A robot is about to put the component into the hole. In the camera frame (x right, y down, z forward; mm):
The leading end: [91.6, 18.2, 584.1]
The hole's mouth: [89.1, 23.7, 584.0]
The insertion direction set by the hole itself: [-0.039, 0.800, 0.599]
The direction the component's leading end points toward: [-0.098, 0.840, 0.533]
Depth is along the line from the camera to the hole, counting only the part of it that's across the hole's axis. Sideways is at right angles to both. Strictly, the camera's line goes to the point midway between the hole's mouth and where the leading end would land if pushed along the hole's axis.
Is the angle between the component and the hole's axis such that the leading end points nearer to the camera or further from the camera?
Nearer
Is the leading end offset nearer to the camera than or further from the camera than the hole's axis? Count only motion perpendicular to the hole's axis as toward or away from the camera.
Further
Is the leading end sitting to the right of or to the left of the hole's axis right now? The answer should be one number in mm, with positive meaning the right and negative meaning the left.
1.6
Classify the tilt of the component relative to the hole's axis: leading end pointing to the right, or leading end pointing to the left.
Left
